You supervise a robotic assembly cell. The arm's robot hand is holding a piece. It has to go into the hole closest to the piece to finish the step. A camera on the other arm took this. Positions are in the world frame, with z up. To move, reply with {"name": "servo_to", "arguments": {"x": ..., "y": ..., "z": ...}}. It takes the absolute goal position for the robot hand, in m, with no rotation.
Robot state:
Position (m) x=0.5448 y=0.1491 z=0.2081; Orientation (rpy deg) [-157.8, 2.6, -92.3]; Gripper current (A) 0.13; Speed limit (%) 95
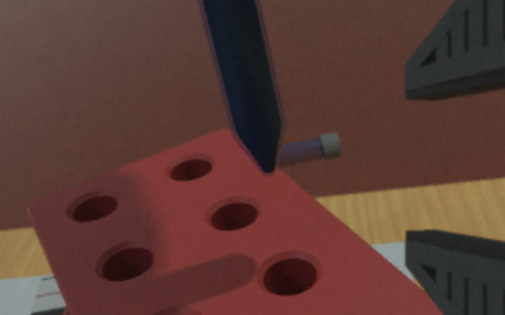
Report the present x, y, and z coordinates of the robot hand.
x=0.5448 y=0.1491 z=0.2081
